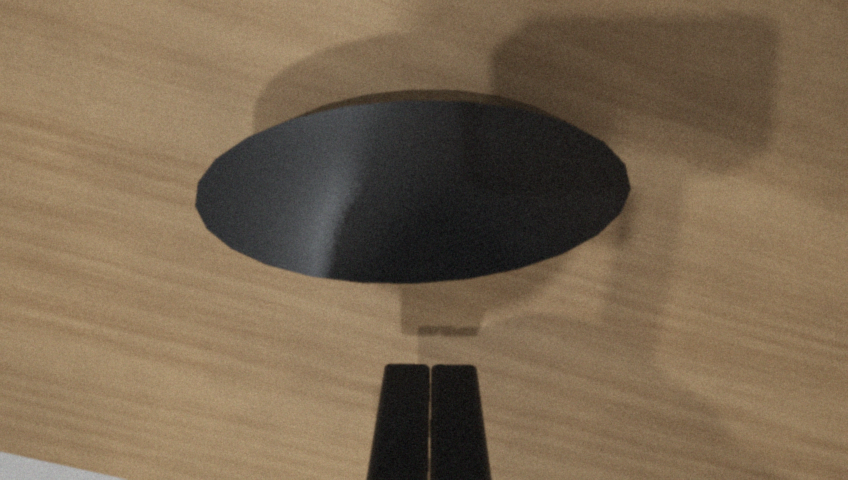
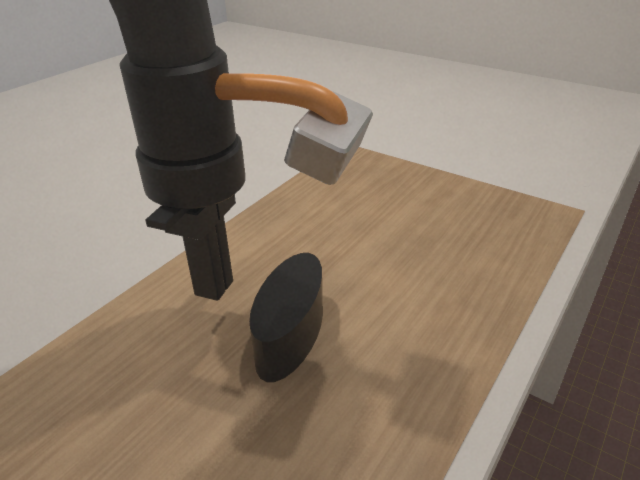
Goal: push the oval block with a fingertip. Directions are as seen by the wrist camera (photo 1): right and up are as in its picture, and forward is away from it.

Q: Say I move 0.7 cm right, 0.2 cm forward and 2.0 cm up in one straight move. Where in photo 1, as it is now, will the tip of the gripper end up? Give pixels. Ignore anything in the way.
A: [456, 319]

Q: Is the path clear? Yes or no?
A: Yes
